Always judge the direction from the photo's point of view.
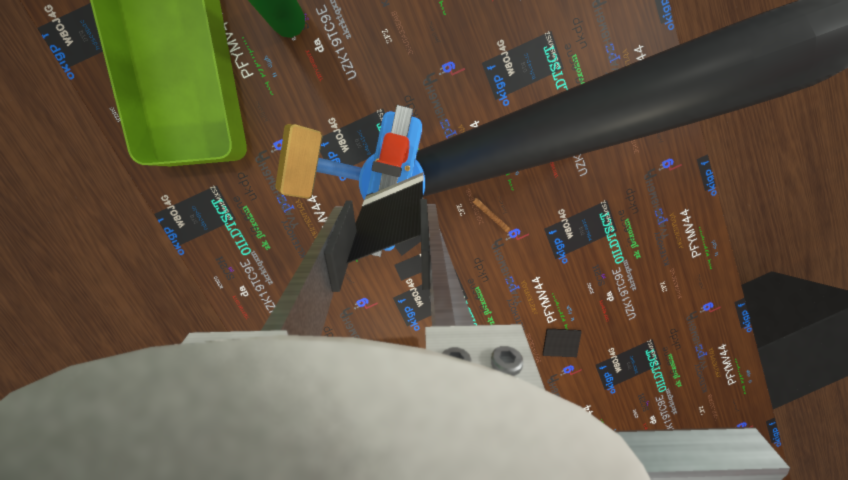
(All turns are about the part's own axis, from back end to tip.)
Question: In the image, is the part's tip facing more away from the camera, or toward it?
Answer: away
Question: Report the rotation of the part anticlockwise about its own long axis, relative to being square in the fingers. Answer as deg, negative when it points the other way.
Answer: +23
